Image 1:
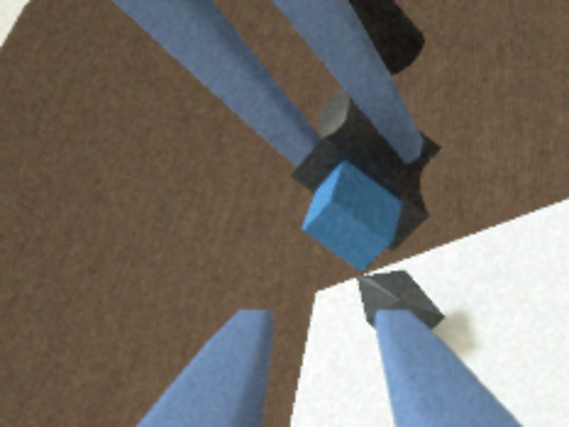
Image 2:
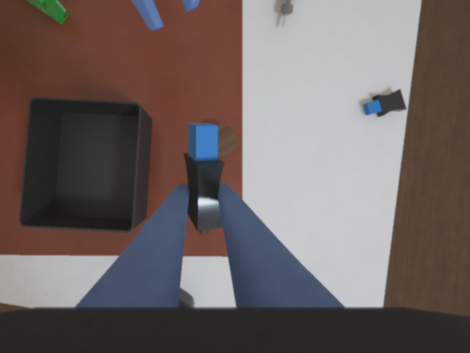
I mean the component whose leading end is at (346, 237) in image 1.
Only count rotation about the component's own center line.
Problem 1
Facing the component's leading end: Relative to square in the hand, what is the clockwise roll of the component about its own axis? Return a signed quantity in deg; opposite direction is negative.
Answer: -15
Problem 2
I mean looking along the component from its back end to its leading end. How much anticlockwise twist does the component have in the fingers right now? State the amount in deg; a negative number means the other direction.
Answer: -15
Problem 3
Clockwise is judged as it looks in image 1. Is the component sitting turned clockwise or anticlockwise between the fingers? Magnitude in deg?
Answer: Anticlockwise, 15°
